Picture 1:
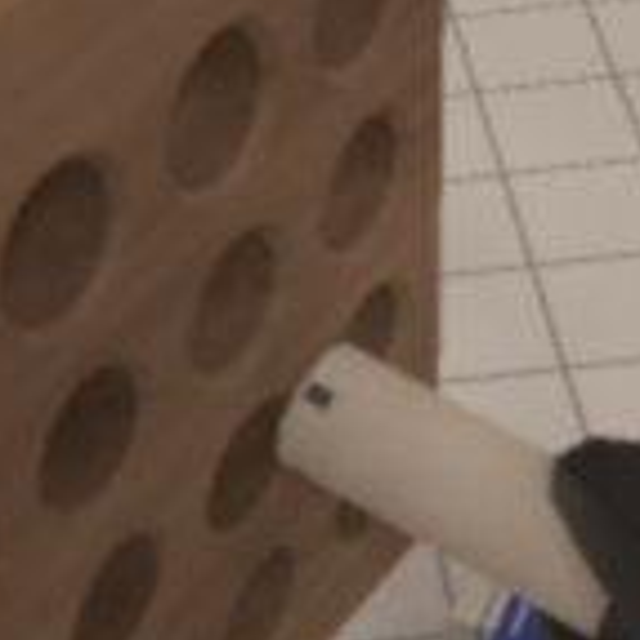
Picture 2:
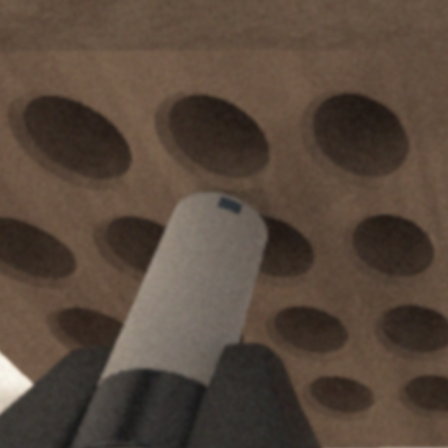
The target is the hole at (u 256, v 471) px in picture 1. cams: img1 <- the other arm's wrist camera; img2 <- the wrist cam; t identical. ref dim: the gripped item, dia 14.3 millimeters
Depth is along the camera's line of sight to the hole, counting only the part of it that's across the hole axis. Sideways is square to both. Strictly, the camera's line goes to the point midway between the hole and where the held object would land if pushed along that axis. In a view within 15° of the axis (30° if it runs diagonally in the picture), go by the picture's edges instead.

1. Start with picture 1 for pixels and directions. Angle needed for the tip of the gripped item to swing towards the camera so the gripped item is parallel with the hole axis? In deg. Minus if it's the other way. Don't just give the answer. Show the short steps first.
If it were straight, the gripped item would be seen about 65° from end-on
It's seen about 71° from end-on
Its back end leans 71 - 65 = 6° farther from the camera, so its tip points closer to the camera
Answer: -6

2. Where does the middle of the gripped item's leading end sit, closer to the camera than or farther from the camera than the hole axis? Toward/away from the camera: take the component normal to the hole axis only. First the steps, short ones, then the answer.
Picture 1: tip at (313, 403), hole at (256, 471)
Picture 2: tip at (222, 225), hole at (270, 252)
Let g be the gap along the axis, d the offset away from picture 1's camera, and s the offset downward in picture 1
s ≈ -9.1 mm
In picture 1 it looks 2.5 mm out along the axis: 0.9 g + 0.44 d + 0.01 s = 2.5
In picture 2 it looks -0.9 mm out along the axis: 0.73 g - 0.67 d + 0.16 s = -0.9
Solving: g = 2.1 mm, d = 1.5 mm
Answer: Farther

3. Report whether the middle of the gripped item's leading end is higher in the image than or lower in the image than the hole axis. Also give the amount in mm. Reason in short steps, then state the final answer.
Tip at (313, 403), hole at (256, 471)
Gap along the axis ≈ 2.1 mm
Pushed straight in, it lands at (296, 396)
Its miss has a component of 85.6 px up in the image
Scale that way ≈ 9.39 px/mm
Offset = 85.6 / 9.39 = 9.1 mm
Answer: 9.1 mm higher
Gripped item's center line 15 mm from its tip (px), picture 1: (433, 468)
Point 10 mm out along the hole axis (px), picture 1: (335, 507)
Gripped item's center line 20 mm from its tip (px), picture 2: (193, 306)
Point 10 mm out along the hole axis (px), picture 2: (252, 290)
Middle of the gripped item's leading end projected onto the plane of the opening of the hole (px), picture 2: (226, 218)

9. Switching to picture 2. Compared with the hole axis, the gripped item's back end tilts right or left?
Right

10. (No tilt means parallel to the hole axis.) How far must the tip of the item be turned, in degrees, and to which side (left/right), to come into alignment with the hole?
6 degrees, right
